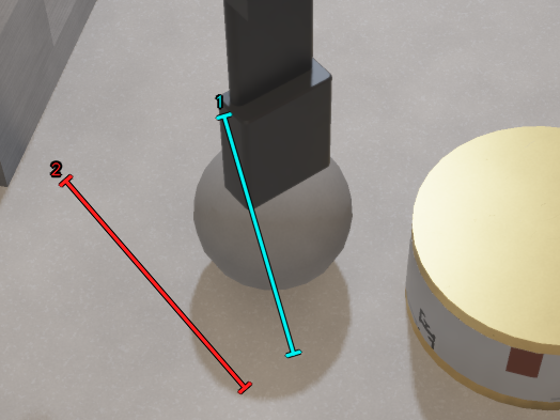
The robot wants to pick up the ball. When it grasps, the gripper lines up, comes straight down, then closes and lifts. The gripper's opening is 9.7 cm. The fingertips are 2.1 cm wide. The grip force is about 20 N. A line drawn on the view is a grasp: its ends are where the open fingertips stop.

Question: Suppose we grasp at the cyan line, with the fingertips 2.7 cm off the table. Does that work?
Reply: Yes
